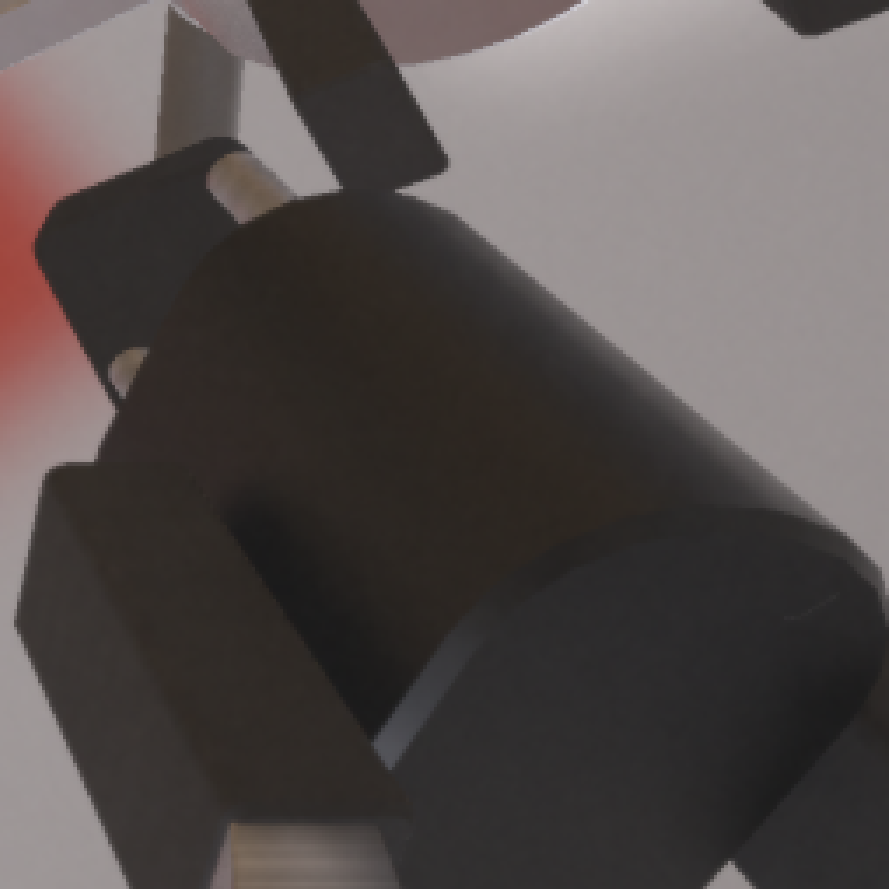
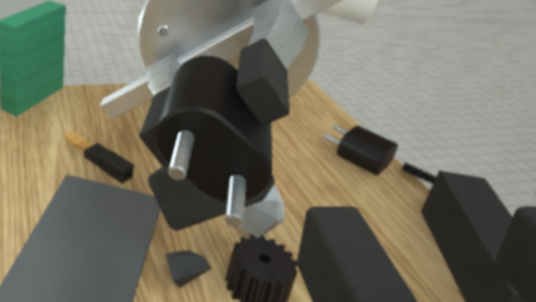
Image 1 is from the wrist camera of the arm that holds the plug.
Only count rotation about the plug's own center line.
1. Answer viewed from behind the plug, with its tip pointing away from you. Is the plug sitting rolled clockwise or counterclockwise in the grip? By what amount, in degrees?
14° clockwise
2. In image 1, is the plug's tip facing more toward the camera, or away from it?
Away
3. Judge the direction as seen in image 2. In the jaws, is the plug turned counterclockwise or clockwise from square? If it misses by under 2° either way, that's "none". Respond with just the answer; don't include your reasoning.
Counterclockwise
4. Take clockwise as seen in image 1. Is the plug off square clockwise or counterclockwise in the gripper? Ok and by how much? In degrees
14° clockwise
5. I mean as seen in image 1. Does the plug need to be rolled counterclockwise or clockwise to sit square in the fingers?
Counterclockwise
